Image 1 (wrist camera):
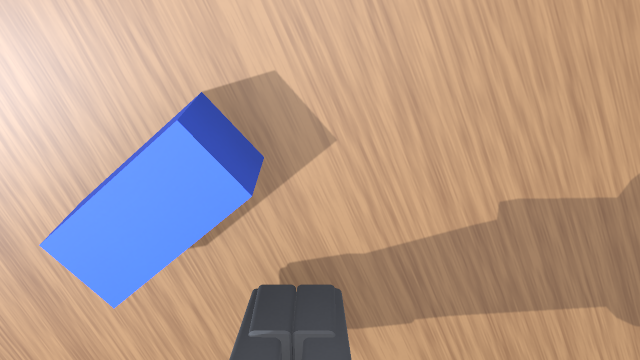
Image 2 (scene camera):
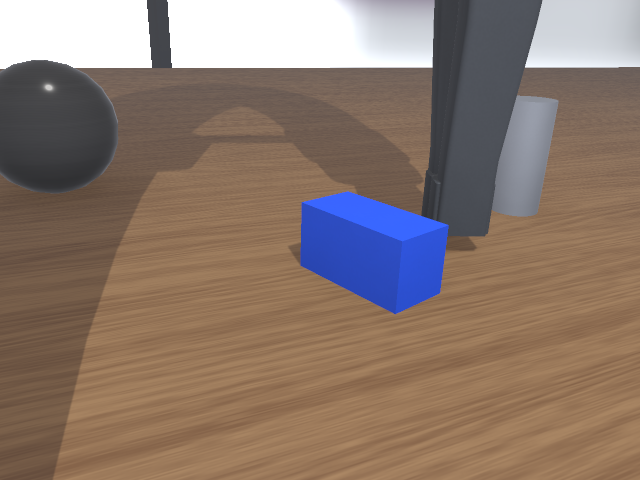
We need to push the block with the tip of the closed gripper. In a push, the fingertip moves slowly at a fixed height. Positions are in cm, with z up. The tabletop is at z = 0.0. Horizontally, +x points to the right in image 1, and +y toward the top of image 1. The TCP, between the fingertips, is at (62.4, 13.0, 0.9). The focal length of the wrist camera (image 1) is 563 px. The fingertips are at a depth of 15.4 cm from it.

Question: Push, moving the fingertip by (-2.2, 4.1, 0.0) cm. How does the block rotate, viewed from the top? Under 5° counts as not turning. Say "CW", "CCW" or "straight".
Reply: CCW

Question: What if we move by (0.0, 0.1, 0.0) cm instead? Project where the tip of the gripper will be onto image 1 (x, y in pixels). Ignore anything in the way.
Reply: (297, 316)
